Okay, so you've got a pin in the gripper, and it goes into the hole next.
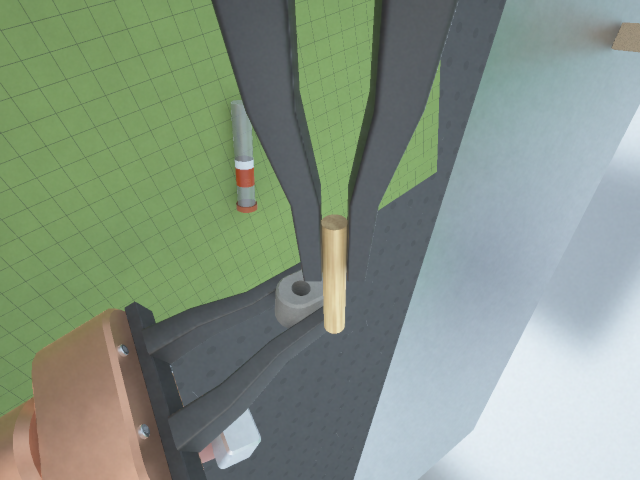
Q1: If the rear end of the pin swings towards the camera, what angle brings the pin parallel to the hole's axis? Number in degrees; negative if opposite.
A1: 4

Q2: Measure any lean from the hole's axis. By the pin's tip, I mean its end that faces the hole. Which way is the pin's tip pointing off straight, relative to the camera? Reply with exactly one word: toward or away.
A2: toward

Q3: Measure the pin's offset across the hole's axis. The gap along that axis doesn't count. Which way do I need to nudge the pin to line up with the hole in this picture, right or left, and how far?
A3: Left, 15.1 mm

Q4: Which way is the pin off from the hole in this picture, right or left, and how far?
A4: Right, 15.1 mm

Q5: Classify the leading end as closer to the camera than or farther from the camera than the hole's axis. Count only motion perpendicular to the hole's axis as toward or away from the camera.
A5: Closer

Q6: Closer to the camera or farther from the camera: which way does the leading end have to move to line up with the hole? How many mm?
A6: 18.1 mm farther

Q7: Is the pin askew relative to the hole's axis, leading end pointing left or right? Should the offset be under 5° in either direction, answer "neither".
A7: Right

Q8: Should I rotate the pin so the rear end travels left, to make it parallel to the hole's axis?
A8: No
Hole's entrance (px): (301, 288)
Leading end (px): (334, 325)
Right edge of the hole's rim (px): (310, 289)
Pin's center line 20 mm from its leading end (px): (334, 286)
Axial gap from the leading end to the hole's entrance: 5.7 mm
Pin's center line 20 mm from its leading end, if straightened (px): (343, 290)
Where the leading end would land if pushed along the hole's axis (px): (332, 333)
